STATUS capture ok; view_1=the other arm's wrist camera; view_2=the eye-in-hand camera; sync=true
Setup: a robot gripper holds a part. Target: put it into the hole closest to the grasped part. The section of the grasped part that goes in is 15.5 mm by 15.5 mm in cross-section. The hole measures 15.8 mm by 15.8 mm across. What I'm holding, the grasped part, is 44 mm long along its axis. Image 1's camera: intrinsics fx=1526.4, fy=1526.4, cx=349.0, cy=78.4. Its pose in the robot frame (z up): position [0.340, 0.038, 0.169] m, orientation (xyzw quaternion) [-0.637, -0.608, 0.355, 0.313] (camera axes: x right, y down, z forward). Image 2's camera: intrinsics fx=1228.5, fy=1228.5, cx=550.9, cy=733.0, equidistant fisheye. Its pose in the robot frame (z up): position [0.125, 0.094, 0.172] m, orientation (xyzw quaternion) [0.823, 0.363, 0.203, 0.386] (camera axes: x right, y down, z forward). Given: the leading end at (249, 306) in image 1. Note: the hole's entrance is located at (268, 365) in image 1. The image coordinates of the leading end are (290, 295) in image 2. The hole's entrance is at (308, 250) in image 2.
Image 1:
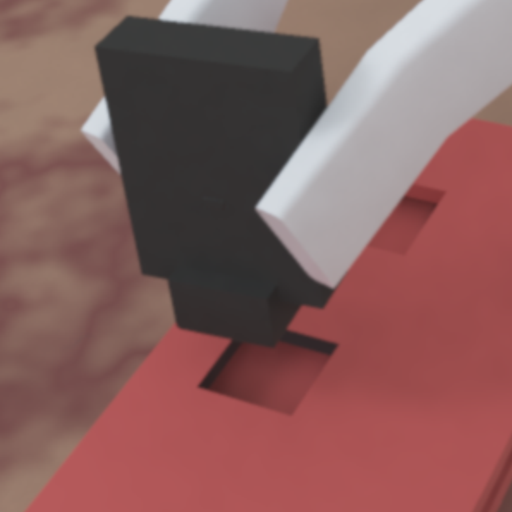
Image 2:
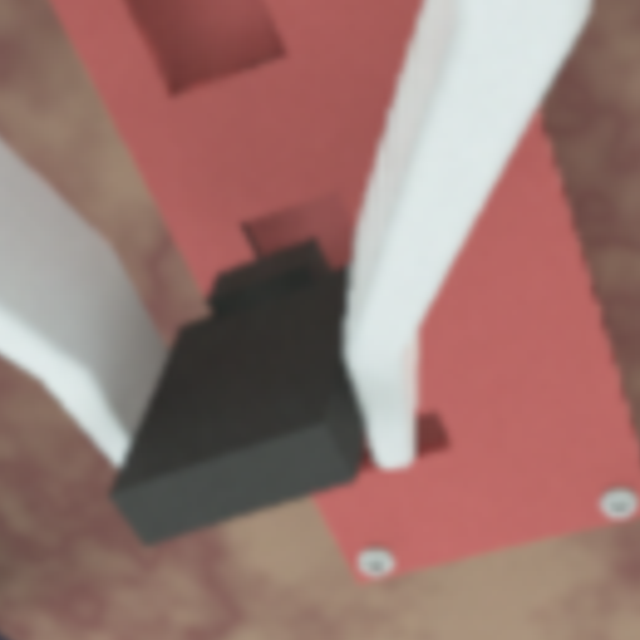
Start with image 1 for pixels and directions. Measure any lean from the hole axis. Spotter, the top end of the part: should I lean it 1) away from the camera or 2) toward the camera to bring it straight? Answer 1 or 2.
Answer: 2
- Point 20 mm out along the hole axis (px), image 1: (254, 262)
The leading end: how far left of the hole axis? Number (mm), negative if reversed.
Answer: 2
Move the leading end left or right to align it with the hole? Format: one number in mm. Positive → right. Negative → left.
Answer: 2
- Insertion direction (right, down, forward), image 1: [0.07, 0.83, 0.55]
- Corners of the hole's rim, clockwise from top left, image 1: (247, 318), (339, 343), (291, 416), (196, 387)
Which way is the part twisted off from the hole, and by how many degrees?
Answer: Counterclockwise, 3°
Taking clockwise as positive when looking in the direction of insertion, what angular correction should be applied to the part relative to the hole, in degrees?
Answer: 3°
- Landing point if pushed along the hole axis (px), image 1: (257, 364)
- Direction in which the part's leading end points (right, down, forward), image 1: [0.10, 0.86, 0.50]
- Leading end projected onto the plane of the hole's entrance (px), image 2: (298, 256)
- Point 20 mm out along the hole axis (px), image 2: (293, 321)
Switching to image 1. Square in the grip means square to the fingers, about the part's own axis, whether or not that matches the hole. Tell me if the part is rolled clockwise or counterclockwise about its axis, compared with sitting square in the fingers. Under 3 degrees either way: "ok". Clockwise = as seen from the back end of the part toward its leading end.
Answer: Counterclockwise
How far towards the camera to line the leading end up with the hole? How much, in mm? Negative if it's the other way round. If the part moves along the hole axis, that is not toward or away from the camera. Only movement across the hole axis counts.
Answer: 1
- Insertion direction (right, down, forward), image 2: [-0.05, -0.78, 0.62]
